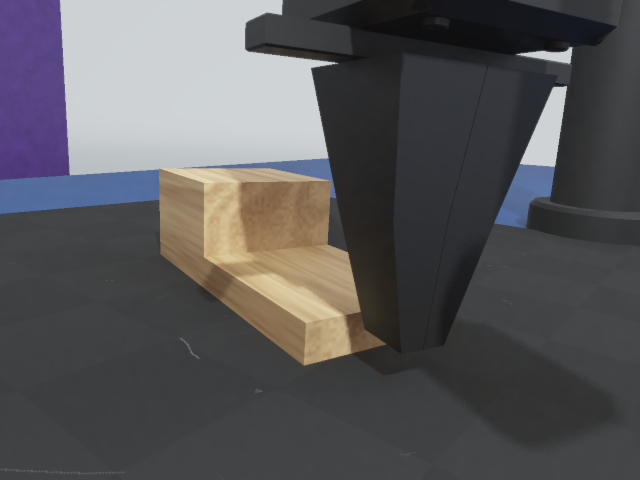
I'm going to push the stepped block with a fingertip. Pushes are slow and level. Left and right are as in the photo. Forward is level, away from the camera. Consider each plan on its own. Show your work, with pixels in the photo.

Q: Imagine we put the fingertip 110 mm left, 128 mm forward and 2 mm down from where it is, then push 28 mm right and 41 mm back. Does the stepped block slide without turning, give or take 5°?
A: Center of mass: (259, 236)
Path: (150, 231) to (183, 254)
Looking along the push, its line passes 29 mm right of the center of mass.
Pushing on the right turns it counterclockwise.
Answer: No

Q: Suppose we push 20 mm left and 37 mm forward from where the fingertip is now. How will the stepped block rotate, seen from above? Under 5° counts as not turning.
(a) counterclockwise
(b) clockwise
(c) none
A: Center of mass: (259, 236)
Path: (402, 340) to (327, 292)
Looking along the push, its line passes 2 mm right of the center of mass.
That leaves almost no lever to turn it.
Answer: c

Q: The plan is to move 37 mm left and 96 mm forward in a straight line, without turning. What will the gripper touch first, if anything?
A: Path of the gripper's tip: (402, 340) to (288, 249)
Height above the table: 10 mm to 10 mm
After 7 mm, a finger hits the stepped block at (352, 313).
Answer: The stepped block

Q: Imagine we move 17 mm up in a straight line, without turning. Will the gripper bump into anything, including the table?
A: Path of the gripper's tip: (402, 340) to (408, 280)
Height above the table: 10 mm to 27 mm
Nothing is in the way.
Answer: No.
